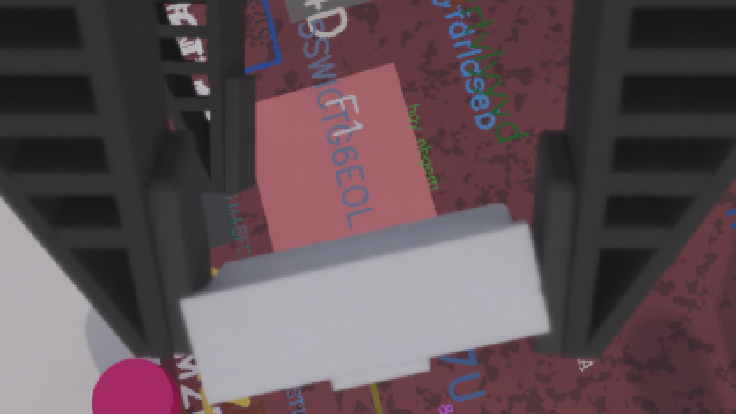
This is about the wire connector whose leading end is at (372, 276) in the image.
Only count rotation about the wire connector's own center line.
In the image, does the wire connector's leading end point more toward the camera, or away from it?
away
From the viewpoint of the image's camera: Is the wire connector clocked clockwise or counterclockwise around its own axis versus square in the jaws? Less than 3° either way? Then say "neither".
counterclockwise
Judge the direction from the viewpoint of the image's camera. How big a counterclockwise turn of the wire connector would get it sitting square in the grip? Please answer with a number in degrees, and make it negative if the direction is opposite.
-13
